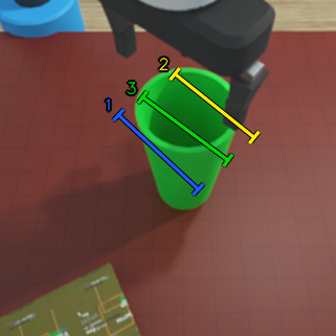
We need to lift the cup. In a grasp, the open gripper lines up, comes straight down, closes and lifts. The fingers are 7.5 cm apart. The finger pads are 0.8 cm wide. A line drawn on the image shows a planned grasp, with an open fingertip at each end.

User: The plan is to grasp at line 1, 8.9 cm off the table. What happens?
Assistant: It slips out as the fingers close.
